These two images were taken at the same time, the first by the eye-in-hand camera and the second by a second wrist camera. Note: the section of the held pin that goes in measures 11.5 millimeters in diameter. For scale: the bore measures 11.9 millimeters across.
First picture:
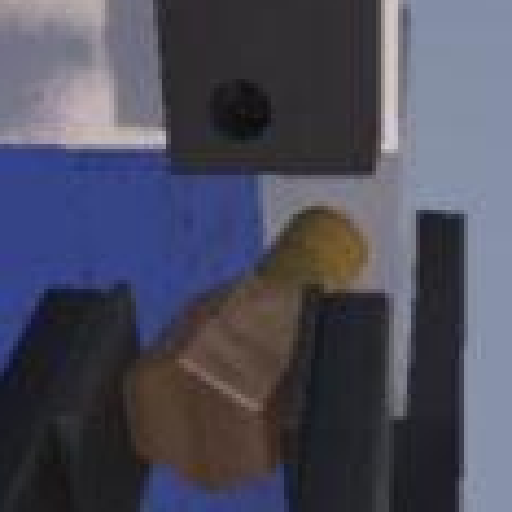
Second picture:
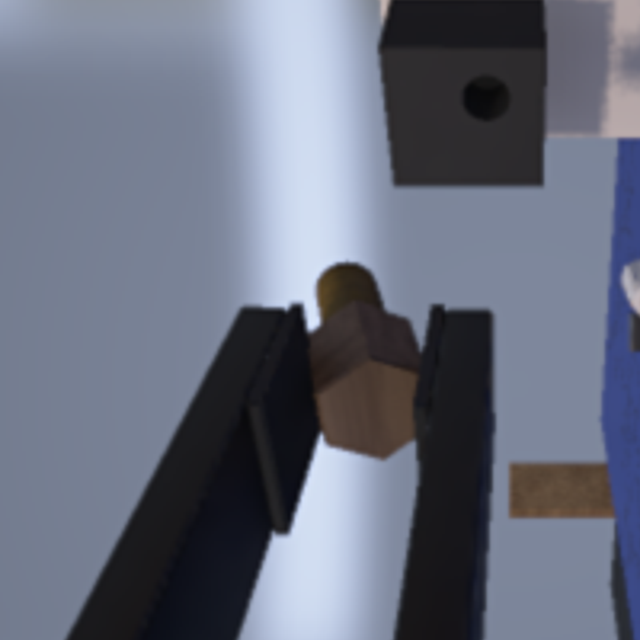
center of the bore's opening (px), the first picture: (240, 110)
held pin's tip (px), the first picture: (326, 244)
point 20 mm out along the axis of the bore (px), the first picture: (220, 136)
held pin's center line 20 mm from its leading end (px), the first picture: (267, 327)
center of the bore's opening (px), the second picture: (486, 98)
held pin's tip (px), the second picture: (346, 290)
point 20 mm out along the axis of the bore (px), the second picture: (484, 140)
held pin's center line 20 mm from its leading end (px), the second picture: (360, 343)
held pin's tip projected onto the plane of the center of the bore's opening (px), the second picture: (387, 97)
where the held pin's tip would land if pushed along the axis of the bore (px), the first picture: (367, 114)
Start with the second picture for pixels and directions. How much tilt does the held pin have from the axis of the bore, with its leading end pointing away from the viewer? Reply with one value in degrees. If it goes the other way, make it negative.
14
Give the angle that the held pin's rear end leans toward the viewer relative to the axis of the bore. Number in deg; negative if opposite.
14
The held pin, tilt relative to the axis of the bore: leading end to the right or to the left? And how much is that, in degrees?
13 degrees left
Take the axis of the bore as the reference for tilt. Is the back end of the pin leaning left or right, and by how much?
Right, 13°
